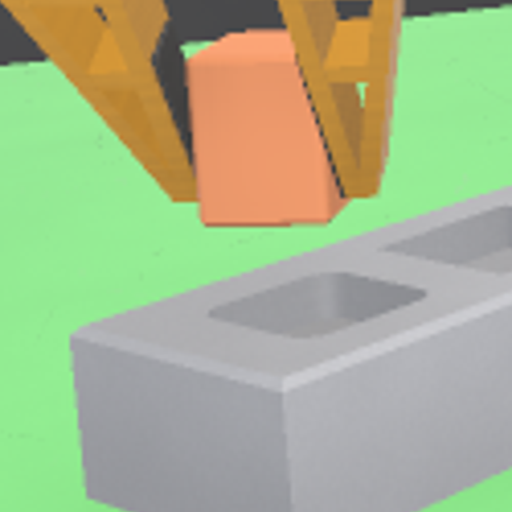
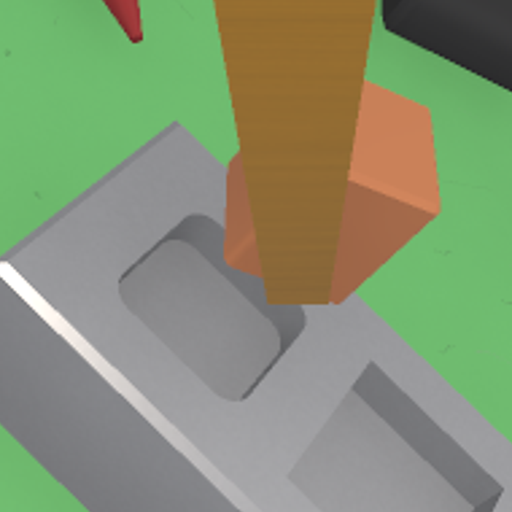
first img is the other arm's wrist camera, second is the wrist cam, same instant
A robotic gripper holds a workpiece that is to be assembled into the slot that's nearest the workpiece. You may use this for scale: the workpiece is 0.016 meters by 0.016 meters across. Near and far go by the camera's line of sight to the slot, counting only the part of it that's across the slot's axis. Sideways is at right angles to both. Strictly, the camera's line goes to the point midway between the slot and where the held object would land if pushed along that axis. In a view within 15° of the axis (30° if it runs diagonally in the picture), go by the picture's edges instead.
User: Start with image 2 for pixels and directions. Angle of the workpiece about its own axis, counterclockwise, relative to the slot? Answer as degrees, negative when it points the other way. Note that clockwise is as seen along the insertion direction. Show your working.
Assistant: Across its leading end, its midline runs from (228, 214) to (332, 253)
Matched to the slot, that would run from (237, 192) to (325, 277)
So it's rolled about 33° counterclockwise
Final answer: 33
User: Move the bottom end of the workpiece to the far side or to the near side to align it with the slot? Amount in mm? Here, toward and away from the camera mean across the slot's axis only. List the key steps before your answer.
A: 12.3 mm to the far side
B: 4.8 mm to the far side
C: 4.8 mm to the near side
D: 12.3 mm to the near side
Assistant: Image 2: leading end at (281, 234), slot at (216, 303)
Image 1: leading end at (284, 209), slot at (318, 303)
Let g be the gap along the axis, d the offset away from image 2's camera, and s the offset to the right in image 2
s ≈ -0.1 mm
In image 2 it looks 11.2 mm out along the axis: 0.69 g + 0.73 d = 11.2
In image 1 it looks 11.8 mm out along the axis: 0.96 g + 0.23 d + 0.18 s = 11.8
Solving: g = 11.2 mm, d = 4.8 mm
Final answer: C
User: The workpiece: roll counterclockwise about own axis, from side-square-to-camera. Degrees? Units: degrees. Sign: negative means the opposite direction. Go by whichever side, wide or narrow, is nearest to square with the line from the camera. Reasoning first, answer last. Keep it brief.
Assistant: Across its leading end, its midline runs from (228, 214) to (332, 253)
Square to the camera, that would run from (237, 192) to (325, 277)
So it's rolled about 33° counterclockwise
Final answer: 33
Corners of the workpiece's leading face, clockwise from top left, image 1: (205, 228), (246, 195), (360, 192), (325, 225)
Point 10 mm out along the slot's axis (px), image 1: (311, 224)
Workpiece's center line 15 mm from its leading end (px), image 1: (274, 89)
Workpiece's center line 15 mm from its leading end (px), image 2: (350, 162)
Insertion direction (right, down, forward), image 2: [-0.52, 0.57, 0.63]
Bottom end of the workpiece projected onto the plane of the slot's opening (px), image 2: (235, 282)
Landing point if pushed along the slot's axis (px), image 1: (292, 297)
